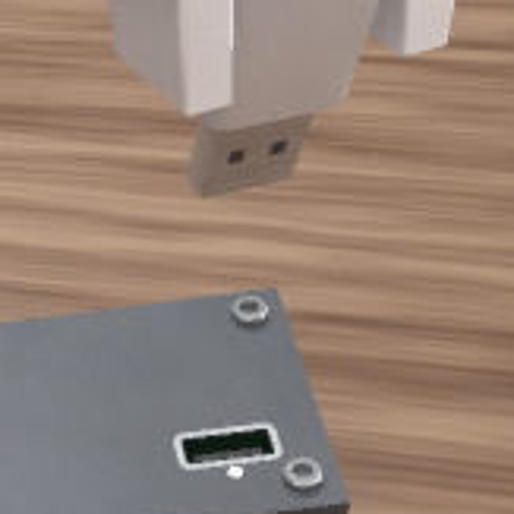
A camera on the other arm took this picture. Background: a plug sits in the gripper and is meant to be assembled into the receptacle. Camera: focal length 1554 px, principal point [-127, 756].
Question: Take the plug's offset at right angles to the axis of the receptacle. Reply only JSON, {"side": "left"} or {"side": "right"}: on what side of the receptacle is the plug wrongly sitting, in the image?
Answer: {"side": "left"}

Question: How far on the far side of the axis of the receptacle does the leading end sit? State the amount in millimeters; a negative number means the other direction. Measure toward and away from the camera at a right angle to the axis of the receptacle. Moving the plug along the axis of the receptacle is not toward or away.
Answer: 0.1

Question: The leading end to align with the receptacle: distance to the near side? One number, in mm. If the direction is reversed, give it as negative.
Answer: 0.1

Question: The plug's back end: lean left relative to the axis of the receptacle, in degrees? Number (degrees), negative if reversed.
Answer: -8

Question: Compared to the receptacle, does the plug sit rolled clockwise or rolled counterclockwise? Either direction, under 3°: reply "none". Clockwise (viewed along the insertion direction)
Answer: counterclockwise

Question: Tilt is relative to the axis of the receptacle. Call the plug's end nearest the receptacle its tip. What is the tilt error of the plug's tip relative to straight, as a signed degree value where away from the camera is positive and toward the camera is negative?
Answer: +5°

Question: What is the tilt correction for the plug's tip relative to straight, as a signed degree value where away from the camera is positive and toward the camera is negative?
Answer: -5°

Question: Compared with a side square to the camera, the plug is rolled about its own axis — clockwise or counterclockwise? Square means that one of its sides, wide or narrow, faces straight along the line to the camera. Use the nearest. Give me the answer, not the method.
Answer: counterclockwise
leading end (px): [238, 177]
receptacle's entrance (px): [227, 446]
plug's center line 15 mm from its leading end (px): [269, 71]
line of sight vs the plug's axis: 49°
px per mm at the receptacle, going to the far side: 5.1
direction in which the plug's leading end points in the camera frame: [-0.02, 0.45, 0.89]
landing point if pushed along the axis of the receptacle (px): [206, 444]
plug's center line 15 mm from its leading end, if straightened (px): [251, 61]
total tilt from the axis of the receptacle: 10°
